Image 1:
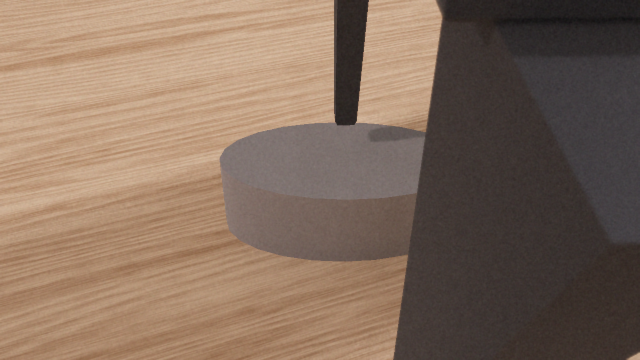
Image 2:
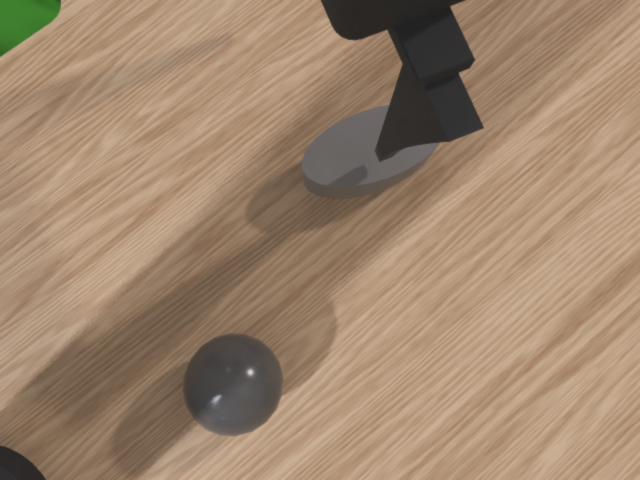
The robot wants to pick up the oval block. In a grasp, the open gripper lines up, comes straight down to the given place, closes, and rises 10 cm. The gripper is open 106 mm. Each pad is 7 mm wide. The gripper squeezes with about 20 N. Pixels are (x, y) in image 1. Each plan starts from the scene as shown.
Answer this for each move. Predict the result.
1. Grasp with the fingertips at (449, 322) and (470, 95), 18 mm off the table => It slips out as the fingers close.
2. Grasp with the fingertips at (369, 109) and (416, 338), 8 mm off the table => It's held firmly, and lifts cleanly.
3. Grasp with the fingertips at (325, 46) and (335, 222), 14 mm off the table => A finger hits the oval block on the way in.
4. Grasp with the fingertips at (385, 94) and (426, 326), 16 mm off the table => It's held firmly, and lifts cleanly.
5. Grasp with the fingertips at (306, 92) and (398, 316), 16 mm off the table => It's held firmly, and lifts cleanly.
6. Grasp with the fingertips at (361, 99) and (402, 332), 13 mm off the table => It's held firmly, and lifts cleanly.
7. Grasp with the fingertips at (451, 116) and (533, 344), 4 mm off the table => The fingers miss it, and close on air.
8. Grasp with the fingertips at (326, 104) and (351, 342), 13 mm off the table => It's held firmly, and lifts cleanly.
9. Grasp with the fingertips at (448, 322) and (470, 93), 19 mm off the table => It slips out as the fingers close.
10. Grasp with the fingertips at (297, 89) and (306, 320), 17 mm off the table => It's held firmly, and lifts cleanly.
